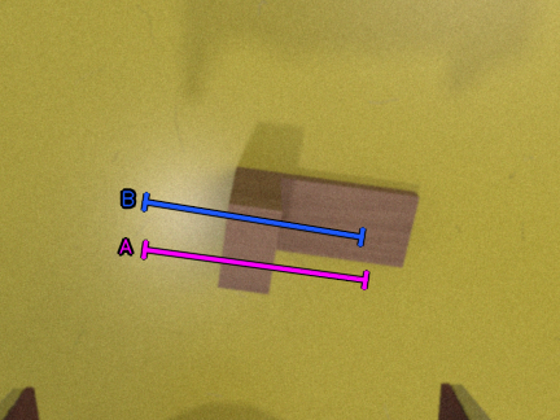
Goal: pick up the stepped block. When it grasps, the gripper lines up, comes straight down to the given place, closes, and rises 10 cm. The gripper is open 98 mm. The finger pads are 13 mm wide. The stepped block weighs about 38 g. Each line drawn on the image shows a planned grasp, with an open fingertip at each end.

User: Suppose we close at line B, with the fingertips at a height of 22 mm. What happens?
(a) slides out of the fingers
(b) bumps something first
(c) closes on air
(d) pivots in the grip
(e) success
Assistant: e
